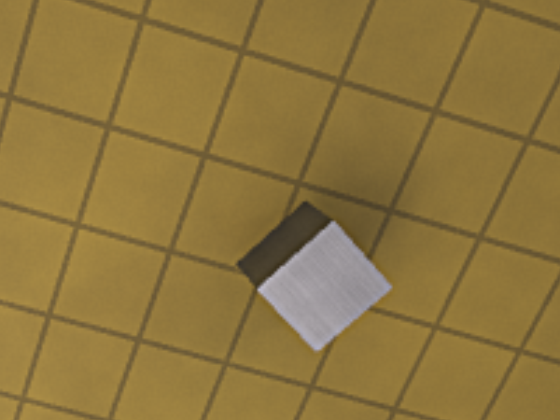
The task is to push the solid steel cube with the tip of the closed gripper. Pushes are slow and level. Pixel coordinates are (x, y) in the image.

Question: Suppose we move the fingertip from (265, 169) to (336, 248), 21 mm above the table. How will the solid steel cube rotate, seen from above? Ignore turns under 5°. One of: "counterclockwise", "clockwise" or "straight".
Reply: clockwise
